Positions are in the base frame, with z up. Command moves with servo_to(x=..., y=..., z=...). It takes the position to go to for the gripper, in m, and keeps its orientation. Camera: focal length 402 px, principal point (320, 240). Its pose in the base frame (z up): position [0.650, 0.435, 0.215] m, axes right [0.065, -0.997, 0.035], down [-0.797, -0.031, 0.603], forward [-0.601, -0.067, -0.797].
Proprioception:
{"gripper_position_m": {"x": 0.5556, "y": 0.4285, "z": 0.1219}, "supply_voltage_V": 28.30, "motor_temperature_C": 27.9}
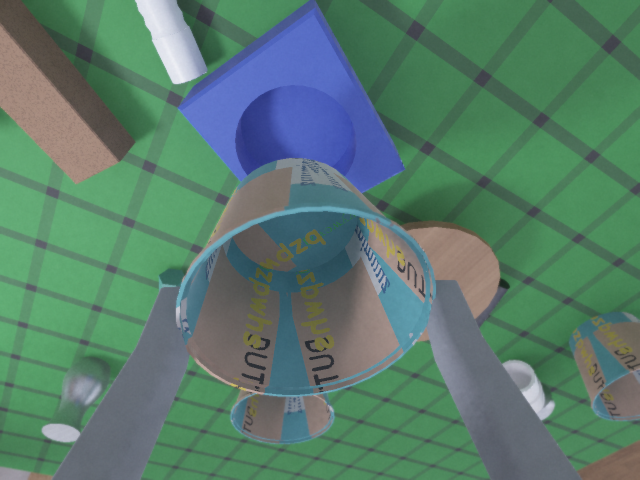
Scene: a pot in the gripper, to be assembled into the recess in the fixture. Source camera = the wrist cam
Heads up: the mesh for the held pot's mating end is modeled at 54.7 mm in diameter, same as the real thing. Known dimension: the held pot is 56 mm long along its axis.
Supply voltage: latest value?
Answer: 28.30 V
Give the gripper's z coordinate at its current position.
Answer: 0.1219
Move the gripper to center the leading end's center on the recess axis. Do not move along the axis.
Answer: servo_to(x=0.5681, y=0.4287, z=0.1219)
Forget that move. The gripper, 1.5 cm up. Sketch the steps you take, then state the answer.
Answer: Now at {"x": 0.5556, "y": 0.4285, "z": 0.1219}
Move by {"x": 0.0000, "y": 0.0000, "z": 0.0150}
x: 0.5556 + 0.0000 = 0.5556
y: 0.4285 + 0.0000 = 0.4285
z: 0.1219 + 0.0150 = 0.1369
So: servo_to(x=0.5556, y=0.4285, z=0.1369)
